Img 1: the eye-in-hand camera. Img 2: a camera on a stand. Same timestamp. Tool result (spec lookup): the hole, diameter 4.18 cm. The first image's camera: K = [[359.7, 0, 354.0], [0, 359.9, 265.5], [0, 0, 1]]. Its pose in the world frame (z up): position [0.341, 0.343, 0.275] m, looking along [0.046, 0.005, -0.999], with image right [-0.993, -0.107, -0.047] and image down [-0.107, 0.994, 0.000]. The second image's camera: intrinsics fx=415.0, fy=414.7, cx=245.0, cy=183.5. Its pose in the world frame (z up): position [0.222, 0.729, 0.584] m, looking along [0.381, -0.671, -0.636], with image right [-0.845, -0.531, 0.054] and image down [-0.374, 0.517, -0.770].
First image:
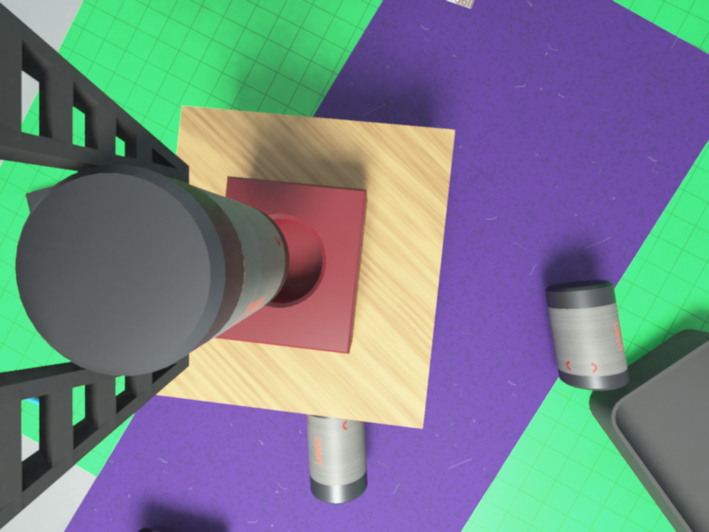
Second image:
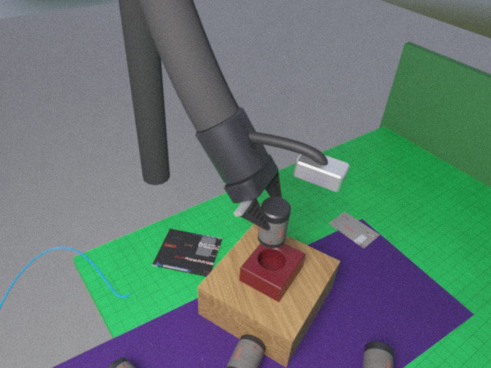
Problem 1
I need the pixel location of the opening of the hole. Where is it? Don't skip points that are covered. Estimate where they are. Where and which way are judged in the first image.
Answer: (279, 260)

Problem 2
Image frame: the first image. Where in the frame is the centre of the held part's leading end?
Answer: (236, 258)

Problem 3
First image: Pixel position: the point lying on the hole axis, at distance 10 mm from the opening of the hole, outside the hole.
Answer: (273, 260)

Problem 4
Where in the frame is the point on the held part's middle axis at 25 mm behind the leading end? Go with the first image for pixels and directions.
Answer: (208, 262)

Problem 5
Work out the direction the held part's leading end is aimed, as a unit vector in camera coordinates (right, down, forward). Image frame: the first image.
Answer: [0.01, -0.06, 1.00]

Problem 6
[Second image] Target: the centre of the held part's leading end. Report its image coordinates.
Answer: (271, 238)

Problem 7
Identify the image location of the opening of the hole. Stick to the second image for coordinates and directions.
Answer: (271, 258)

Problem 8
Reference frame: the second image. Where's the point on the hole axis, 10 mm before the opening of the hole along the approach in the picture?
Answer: (272, 253)

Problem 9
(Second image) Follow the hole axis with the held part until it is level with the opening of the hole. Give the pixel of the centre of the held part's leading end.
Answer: (268, 256)

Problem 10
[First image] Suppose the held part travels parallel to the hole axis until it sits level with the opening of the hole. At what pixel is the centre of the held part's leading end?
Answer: (268, 260)

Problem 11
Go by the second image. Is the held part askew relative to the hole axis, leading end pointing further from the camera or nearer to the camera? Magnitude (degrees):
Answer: 4 degrees further

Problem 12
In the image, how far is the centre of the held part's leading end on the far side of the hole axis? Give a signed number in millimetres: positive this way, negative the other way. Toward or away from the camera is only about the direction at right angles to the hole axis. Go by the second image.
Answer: 1.7

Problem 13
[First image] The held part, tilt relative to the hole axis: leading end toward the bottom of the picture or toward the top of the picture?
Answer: up

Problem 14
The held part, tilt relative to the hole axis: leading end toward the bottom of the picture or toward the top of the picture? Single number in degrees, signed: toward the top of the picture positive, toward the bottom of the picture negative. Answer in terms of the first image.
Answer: 3

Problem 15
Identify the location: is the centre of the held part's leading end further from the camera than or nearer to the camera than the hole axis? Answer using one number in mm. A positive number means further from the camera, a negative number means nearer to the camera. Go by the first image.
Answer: 5.5

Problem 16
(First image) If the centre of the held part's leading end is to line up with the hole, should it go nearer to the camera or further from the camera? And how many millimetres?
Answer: 5.5 mm nearer
